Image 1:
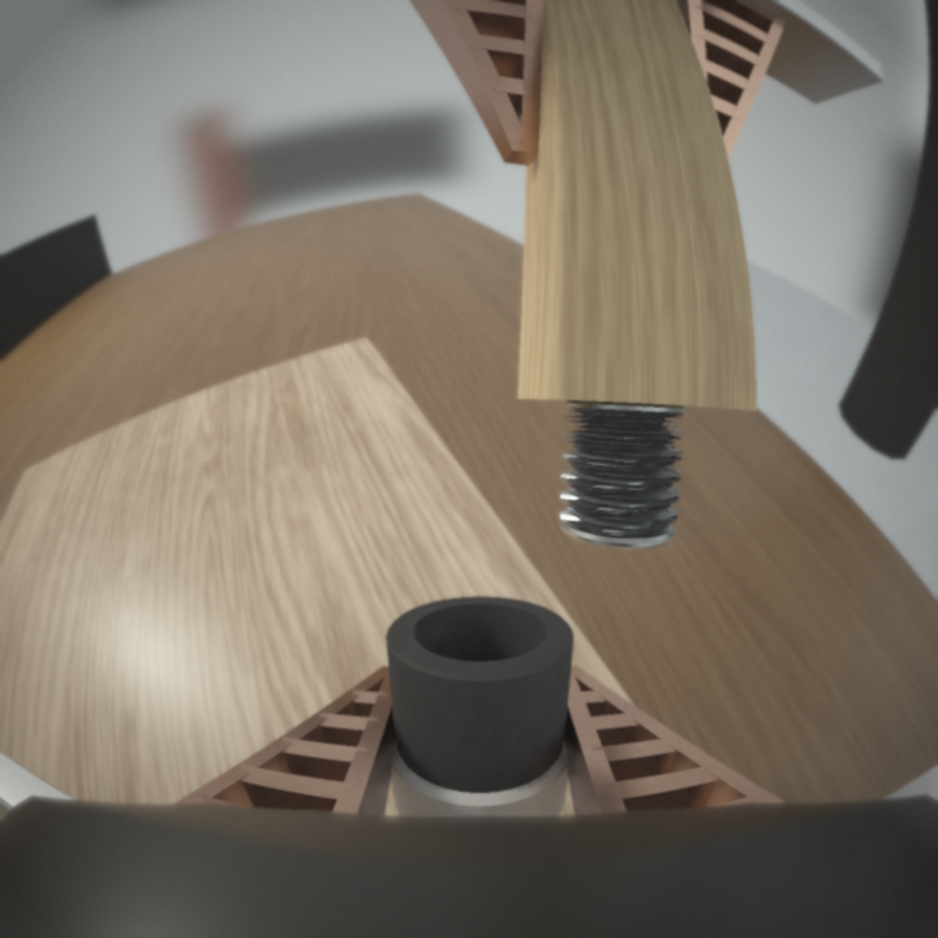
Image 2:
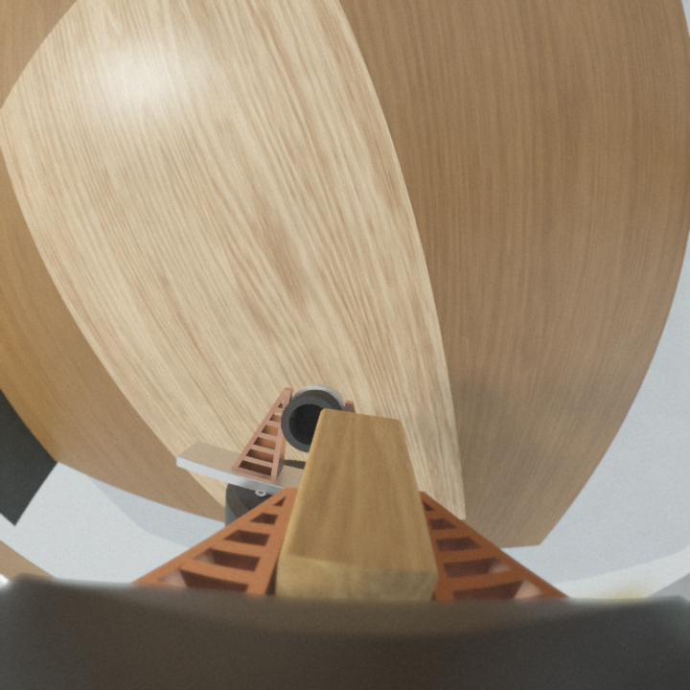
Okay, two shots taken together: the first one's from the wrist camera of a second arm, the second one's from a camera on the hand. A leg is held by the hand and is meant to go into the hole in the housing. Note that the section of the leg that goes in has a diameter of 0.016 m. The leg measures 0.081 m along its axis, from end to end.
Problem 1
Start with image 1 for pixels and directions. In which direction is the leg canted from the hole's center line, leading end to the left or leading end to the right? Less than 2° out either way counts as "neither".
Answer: neither
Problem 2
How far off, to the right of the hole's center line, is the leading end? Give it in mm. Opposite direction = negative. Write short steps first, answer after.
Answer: Leading end at (617, 531), hole at (479, 628)
Gap along the axis ≈ 11.9 mm
Pushed straight in, it lands at (611, 614)
Its miss has a component of 131.0 px to the right
Scale that way ≈ 7.54 px/mm
Offset = 131.0 / 7.54 = 17.4 mm
Answer: +17.4
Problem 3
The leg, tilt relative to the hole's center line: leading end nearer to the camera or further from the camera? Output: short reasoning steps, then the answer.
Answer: If it were straight, the leg would be seen about 77° from end-on
It's seen about 74° from end-on
Its rear end leans 77 - 74 = 3° nearer to the camera, so its leading end points further from the camera
Answer: further
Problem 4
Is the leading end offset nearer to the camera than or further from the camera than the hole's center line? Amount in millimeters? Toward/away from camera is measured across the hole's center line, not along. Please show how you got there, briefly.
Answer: Image 1: leading end at (617, 531), hole at (479, 628)
Image 2: leading end at (356, 434), hole at (309, 424)
Let g be the gap along the axis, d the offset away from image 1's camera, and s the offset to the right in image 1
s ≈ 17.4 mm
In image 1 it looks 12.1 mm out along the axis: 0.9 g + 0.43 d - 0.07 s = 12.1
In image 2 it looks -5.9 mm out along the axis: 0.27 g - 0.94 d - 0.2 s = -5.9
Solving: g = 11.9 mm, d = 6.0 mm
Answer: 6.0 mm further
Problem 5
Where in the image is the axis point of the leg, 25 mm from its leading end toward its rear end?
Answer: (625, 337)
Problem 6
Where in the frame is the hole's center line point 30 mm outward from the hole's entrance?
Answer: (479, 387)
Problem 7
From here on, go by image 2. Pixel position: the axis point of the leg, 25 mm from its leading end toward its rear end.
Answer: (355, 462)
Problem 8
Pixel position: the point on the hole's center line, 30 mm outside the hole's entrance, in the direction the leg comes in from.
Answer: (295, 446)
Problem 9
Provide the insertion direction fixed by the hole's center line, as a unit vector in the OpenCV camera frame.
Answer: [0.04, -0.01, 1.00]
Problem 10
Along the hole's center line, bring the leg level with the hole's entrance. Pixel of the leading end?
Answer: (356, 426)
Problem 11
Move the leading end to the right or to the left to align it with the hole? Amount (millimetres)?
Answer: 18.4 mm left
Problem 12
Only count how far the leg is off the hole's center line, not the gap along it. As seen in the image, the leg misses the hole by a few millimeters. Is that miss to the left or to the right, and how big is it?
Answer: To the right, 18.4 mm
